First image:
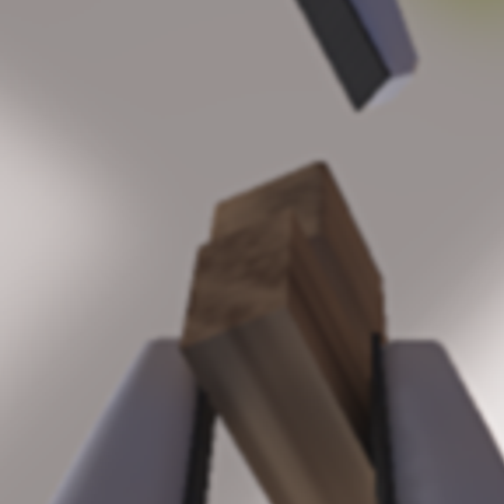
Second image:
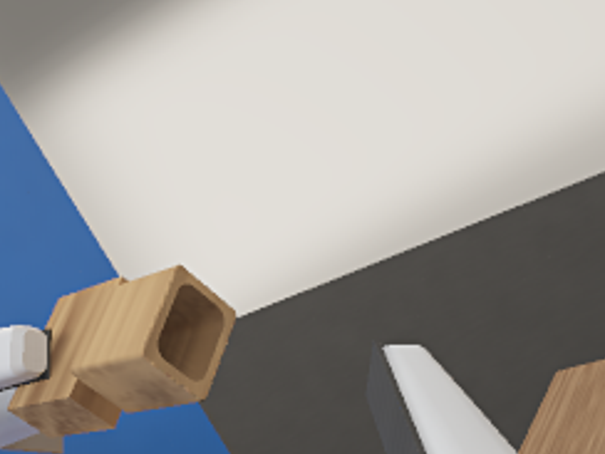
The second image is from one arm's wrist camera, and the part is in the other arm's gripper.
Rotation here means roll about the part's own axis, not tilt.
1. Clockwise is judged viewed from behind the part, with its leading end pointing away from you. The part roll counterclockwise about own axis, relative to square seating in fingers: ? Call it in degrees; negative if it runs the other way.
24.7
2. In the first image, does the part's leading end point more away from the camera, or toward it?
Away
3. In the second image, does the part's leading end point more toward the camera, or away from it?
Toward
